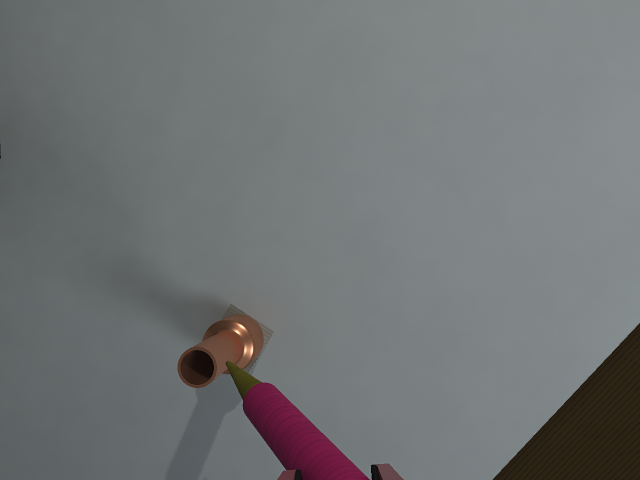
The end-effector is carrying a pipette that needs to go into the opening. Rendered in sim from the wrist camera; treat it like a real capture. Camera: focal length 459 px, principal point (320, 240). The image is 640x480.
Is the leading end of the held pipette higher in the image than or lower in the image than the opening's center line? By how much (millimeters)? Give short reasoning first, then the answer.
Tip at (228, 363), opening at (197, 367)
Gap along the axis ≈ 5.2 mm
Pushed straight in, it lands at (231, 360)
Its miss has a component of 7.5 px up in the image
Scale that way ≈ 2.11 px/mm
Offset = 7.5 / 2.11 = 3.6 mm
=> Higher, 3.6 mm

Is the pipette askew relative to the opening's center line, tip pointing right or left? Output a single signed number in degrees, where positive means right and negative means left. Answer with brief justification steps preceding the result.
Tip at (228, 363)
50 mm back along its center line: (264, 404)
If it were straight, that would be at (187, 395)
The difference has a component of 70.4 px right
At about 2.69 px/mm, that's 70.4 / 2.69 = 26.2 mm
Its back end leans asin(26.2 / 50) = 32° that way, so its tip points left
=> -32

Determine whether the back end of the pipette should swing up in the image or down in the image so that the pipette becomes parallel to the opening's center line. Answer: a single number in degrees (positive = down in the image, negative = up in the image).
-6

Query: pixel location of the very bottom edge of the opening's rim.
(196, 384)

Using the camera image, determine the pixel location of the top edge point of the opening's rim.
(197, 350)

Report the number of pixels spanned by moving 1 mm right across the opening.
2.0

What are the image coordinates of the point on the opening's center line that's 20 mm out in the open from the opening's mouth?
(180, 378)

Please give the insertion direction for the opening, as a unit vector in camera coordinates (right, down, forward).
[0.09, 0.04, 1.00]

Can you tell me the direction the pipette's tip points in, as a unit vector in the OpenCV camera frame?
[-0.44, -0.07, 0.89]

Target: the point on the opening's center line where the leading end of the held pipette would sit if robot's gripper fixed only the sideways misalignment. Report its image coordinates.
(193, 370)
